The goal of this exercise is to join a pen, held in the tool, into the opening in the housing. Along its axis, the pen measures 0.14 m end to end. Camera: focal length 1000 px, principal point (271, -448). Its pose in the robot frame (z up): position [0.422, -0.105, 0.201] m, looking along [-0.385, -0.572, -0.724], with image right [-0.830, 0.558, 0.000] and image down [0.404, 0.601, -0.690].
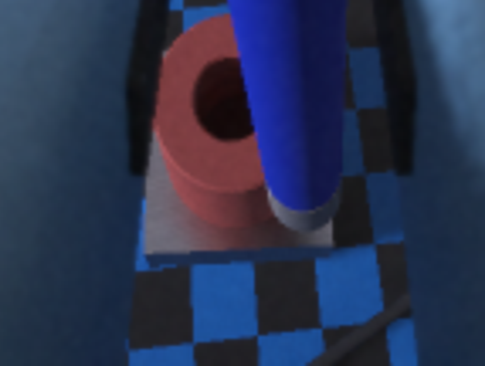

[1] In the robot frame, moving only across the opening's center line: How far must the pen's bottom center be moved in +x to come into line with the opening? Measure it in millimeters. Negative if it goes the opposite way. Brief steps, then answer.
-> Move right ≈ -10.3 mm, along [-0.83, 0.56, 0.00]
Move down in the image ≈ -12.2 mm, along [0.56, 0.83, 0.00]
x: -10.3 × -0.83 + -12.2 × 0.56 = 1.7 mm
Answer: 1.7
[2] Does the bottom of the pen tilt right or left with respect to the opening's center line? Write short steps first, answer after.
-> Bottom at (304, 189)
50 mm back along its center line: (295, 77)
If it were straight, that would be at (316, 78)
The difference has a component of 21.9 px left
At about 9.79 px/mm, that's 21.9 / 9.79 = 2.2 mm
Its rear end leans asin(2.2 / 50) = 3° that way, so its bottom points right
Answer: right
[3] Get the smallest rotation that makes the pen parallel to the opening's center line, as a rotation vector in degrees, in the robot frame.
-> [-2, -2, 0]
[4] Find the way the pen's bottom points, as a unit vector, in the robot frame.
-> [-0.04, 0.03, -1.00]
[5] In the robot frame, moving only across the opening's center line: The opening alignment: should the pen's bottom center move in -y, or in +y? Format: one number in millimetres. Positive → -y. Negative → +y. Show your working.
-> Move right ≈ -10.3 mm, along [-0.83, 0.56, 0.00]
Move down in the image ≈ -12.2 mm, along [0.56, 0.83, 0.00]
y: -10.3 × 0.56 + -12.2 × 0.83 = -15.9 mm
Answer: 15.9
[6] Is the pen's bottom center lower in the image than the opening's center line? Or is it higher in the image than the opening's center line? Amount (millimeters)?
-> lower, 12.2 mm
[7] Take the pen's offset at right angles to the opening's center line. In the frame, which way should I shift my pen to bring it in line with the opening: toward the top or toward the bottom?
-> top
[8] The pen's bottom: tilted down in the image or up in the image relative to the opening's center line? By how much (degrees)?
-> 0 degrees
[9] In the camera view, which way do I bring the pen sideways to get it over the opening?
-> To the left
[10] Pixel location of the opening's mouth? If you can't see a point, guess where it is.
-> (232, 97)
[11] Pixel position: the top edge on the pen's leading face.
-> (304, 156)
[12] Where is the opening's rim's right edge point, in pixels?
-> (271, 97)
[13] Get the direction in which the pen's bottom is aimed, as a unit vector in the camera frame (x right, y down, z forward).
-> [0.04, 0.69, 0.72]
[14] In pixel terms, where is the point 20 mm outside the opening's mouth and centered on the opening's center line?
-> (228, 52)
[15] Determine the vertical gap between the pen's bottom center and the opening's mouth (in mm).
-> 1.9 mm
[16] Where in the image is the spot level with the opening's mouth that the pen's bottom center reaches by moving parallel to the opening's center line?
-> (304, 193)
